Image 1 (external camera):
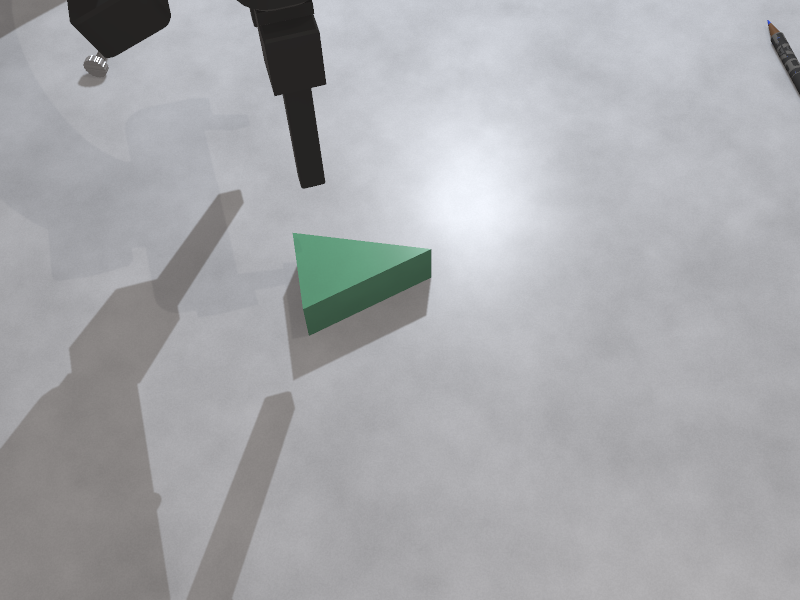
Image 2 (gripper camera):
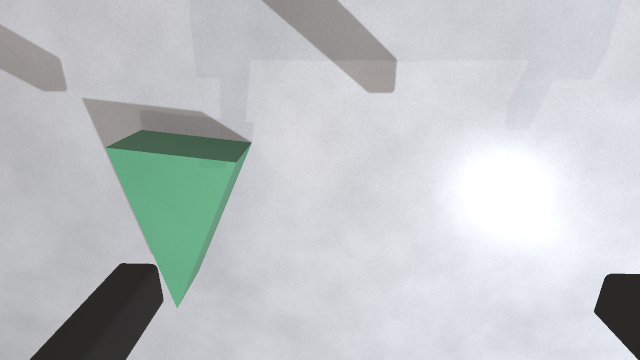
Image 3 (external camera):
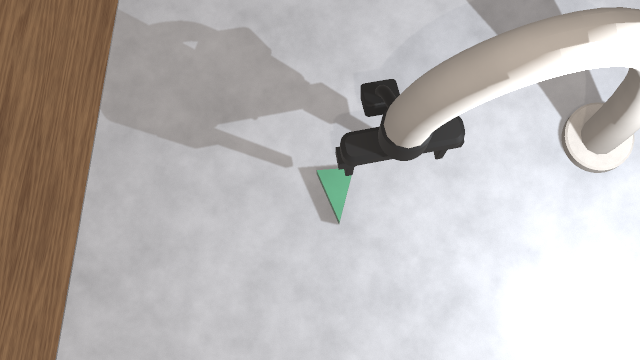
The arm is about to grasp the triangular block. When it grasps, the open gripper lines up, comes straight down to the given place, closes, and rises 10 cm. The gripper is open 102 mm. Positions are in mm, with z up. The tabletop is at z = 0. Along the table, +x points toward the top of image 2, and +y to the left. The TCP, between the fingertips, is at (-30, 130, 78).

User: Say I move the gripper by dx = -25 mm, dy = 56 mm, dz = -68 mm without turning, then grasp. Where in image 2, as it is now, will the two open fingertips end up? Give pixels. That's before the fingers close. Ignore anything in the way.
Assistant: (113, 231) and (345, 236)

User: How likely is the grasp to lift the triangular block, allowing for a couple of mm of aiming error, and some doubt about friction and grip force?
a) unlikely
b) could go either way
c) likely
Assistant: c

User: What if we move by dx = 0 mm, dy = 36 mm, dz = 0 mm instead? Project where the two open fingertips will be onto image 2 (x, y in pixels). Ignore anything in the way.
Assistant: (19, 279) and (441, 288)
